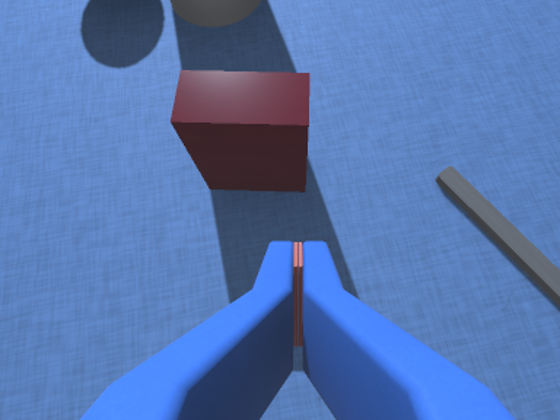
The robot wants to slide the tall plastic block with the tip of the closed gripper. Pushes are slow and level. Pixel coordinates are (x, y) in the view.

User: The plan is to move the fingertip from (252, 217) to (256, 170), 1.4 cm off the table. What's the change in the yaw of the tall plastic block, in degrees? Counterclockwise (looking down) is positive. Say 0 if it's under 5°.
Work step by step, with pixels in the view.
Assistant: In the view, it goes mostly up.
The center of mass is at (252, 140). Projected to the push's height, it's at (257, 161).
The push's line passes through the center of mass.
Pushing up, through the center of mass, slides it with almost no turn.
Answer: 0
